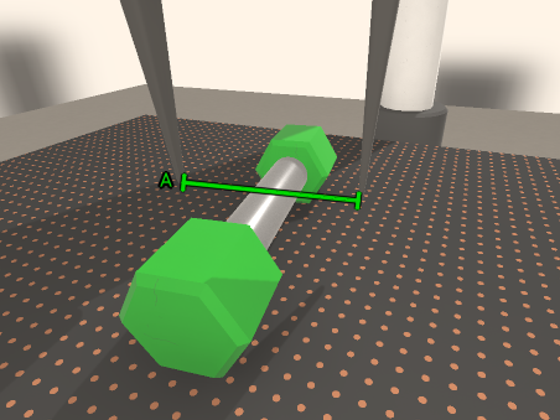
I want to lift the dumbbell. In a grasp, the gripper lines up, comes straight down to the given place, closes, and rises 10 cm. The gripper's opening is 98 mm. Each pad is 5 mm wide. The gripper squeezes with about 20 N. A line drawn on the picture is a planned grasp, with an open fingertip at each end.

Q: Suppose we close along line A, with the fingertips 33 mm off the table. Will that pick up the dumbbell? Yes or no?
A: No
